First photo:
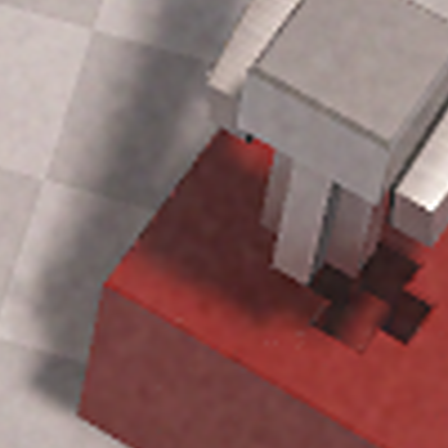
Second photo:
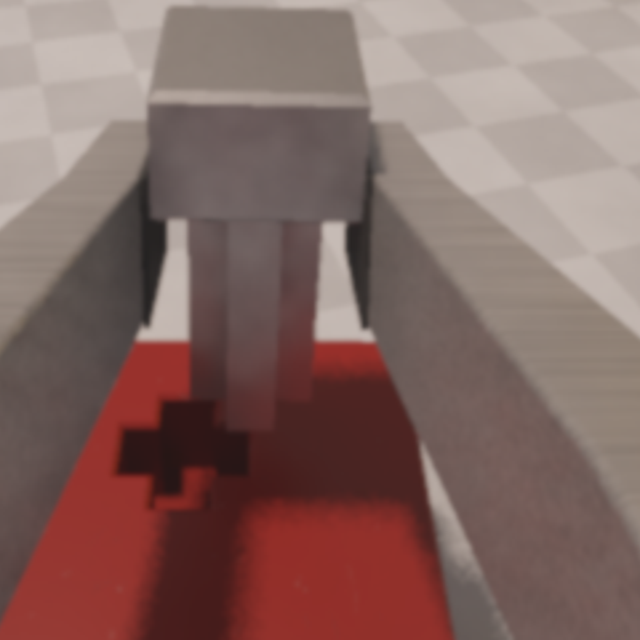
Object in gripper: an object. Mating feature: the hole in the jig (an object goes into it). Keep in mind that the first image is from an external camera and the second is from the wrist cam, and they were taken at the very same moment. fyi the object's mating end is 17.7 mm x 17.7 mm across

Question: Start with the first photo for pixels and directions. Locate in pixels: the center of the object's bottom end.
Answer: (317, 237)

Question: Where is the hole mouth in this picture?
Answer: (367, 292)

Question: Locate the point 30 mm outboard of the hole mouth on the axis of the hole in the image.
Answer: (396, 199)

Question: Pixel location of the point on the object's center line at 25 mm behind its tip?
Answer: (335, 158)

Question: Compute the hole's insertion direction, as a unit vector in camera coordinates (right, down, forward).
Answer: [-0.04, 0.49, 0.87]

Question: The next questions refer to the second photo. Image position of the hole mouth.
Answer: (184, 448)

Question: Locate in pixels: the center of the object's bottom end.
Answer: (250, 385)

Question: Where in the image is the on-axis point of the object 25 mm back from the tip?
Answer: (254, 252)

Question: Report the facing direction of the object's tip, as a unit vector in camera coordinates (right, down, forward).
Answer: [-0.03, 0.88, 0.48]

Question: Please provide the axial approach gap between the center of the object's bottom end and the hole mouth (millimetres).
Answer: 11.2 mm

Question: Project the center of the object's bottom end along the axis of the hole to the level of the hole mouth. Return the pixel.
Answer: (250, 436)

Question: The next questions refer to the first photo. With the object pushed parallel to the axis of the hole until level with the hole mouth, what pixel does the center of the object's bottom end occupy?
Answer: (307, 271)

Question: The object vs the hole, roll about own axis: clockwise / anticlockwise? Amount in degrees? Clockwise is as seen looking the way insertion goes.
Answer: 0.0°

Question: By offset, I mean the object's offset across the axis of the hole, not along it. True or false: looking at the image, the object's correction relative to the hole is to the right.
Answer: True

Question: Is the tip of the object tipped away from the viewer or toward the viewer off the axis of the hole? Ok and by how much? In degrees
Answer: away, 0.9°

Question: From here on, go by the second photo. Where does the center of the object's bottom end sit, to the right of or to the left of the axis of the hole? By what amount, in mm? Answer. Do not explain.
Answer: right, 10.2 mm

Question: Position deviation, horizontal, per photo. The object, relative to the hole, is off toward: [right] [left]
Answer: Right
